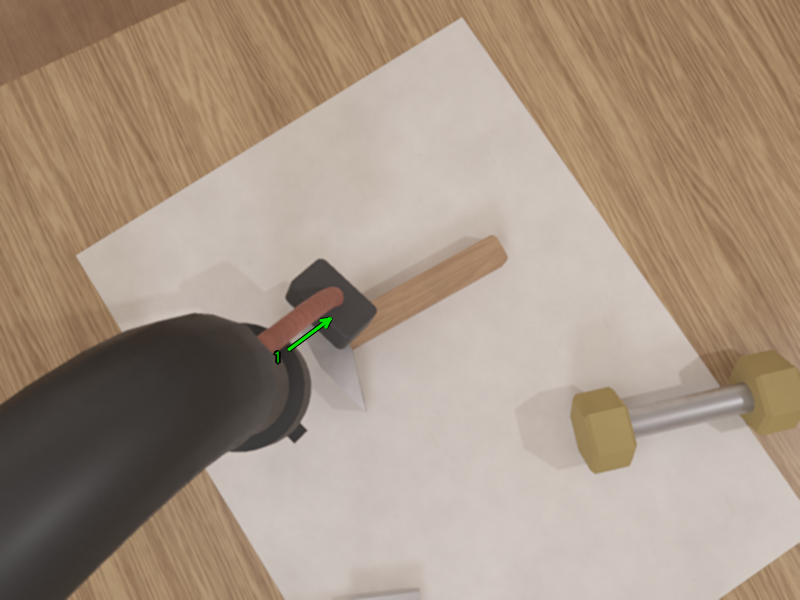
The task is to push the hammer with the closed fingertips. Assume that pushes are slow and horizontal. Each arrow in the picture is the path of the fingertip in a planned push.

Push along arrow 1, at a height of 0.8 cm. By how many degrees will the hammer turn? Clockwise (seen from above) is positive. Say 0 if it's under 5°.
26
